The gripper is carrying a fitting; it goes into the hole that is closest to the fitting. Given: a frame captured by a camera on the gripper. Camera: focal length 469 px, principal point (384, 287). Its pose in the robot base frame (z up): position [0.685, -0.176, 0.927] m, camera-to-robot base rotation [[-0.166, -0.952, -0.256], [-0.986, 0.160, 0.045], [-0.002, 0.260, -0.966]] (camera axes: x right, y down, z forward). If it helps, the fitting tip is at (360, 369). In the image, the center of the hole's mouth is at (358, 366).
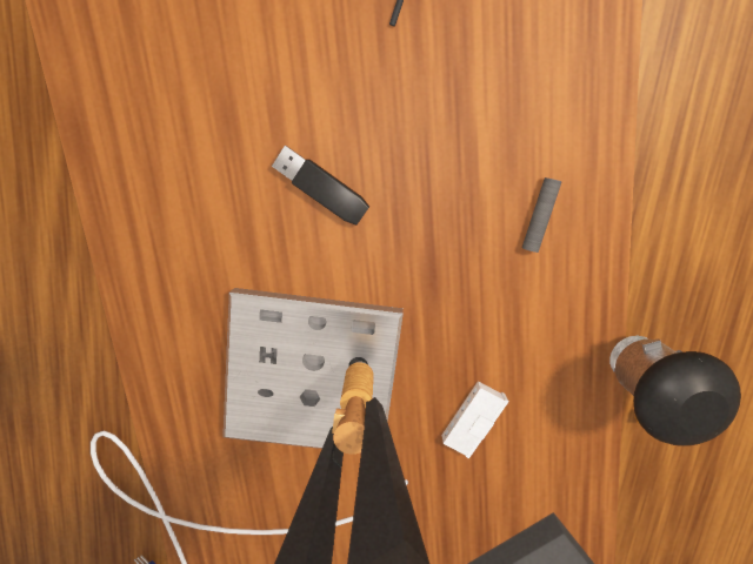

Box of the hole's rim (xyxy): [348, 357, 368, 375]
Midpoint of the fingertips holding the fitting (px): (356, 415)
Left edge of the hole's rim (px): (348, 364)
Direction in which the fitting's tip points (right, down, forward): [0.00, -0.26, 0.97]
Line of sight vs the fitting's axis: 25°
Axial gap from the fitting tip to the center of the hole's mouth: 7.9 mm
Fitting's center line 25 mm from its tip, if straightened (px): (357, 392)
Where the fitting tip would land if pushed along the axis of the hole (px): (361, 362)

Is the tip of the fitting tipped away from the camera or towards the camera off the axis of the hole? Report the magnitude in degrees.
0°

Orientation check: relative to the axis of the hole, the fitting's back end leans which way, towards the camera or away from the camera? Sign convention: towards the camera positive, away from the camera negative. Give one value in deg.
0

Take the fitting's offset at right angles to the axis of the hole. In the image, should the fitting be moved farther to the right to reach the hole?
No

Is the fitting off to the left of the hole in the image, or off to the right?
It's off to the right.

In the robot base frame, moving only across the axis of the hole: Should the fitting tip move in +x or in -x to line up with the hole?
-x

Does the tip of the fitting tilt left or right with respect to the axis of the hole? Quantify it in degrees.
0°

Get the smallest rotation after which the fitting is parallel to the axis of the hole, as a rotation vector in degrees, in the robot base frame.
[0, 0, 0]

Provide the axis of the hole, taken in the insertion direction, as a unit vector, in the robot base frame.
[0.00, 0.00, -1.00]

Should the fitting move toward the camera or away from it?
away

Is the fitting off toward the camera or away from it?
toward

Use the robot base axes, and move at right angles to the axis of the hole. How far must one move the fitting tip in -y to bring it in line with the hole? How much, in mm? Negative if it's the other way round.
-1.7
